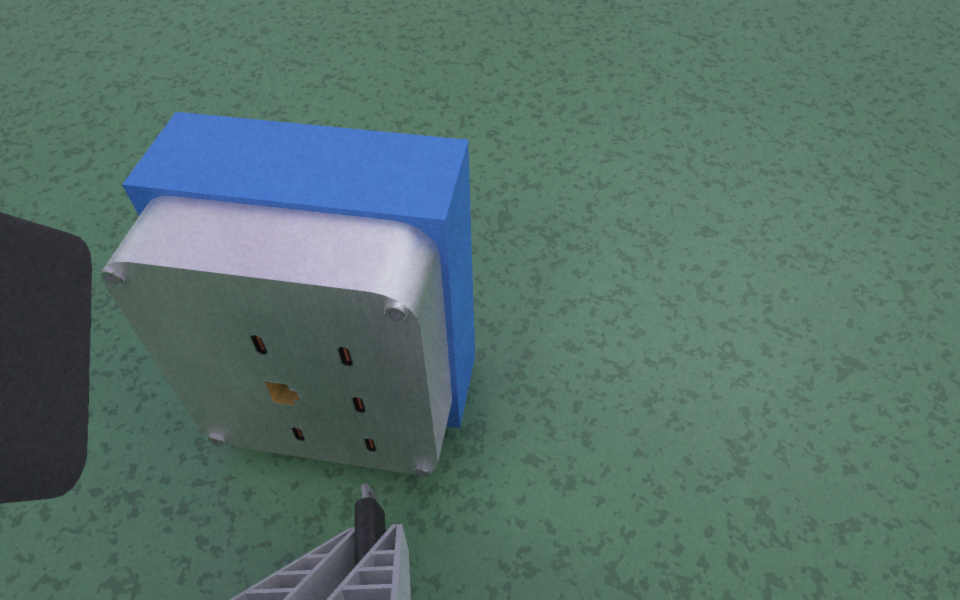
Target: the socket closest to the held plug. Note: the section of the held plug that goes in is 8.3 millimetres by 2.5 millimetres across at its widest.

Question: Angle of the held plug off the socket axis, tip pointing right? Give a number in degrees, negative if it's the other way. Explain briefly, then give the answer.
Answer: Tip at (369, 490)
10 mm back along its center line: (369, 516)
If it were straight, that would be at (360, 520)
The difference has a component of 7.6 px right
At about 3.2 px/mm, that's 7.6 / 3.2 = 2.4 mm
Its tail end leans asin(2.4 / 10) = 14° that way, so its tip points left
So: -14
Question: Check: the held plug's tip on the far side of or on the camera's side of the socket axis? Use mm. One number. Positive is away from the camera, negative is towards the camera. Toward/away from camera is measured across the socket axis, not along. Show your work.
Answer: Tip at (369, 490), socket at (370, 444)
Gap along the axis ≈ 14.5 mm
Pushed straight in, it lands at (380, 450)
Its miss has a component of 2.7 px away from the camera
Scale that way ≈ 1.3 px/mm
Offset = 2.7 / 1.3 = 2.1 mm
So: +2.1
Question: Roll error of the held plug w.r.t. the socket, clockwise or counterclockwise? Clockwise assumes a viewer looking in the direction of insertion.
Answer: counterclockwise
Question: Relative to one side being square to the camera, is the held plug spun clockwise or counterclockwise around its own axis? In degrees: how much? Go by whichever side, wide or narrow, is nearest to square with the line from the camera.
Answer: counterclockwise, 24°
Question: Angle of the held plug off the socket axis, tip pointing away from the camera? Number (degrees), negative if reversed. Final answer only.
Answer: +20
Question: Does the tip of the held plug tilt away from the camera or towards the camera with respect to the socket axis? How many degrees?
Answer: away, 20°
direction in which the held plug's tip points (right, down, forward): [-0.15, -0.57, 0.81]
